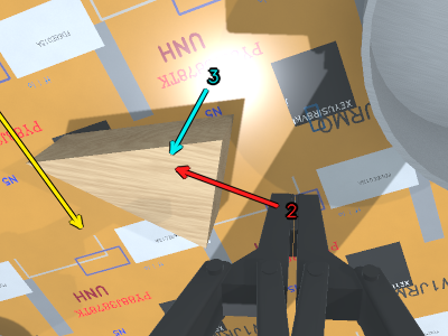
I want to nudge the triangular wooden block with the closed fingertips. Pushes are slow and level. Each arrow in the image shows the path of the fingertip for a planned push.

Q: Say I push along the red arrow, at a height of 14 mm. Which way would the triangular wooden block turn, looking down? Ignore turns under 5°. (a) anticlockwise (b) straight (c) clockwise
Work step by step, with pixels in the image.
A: The push goes from (276, 205) to (177, 169).
In the image, it goes mostly left.
The center of mass is at (163, 169). Projected to the push's height, it's at (166, 165).
The push's line passes through the center of mass.
Pushing left, through the center of mass, slides it with almost no turn.
Answer: b
